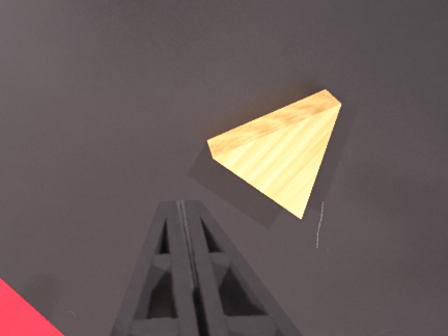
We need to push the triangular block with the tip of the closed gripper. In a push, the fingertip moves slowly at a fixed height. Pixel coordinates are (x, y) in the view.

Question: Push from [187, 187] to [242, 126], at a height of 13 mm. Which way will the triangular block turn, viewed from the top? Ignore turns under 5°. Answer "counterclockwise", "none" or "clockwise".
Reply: clockwise
